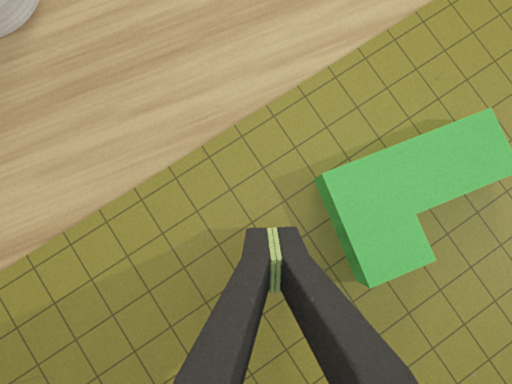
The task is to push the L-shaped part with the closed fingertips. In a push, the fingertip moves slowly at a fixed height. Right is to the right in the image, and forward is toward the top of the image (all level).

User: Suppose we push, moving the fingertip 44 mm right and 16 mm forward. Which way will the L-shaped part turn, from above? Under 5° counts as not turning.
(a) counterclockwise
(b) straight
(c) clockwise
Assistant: b
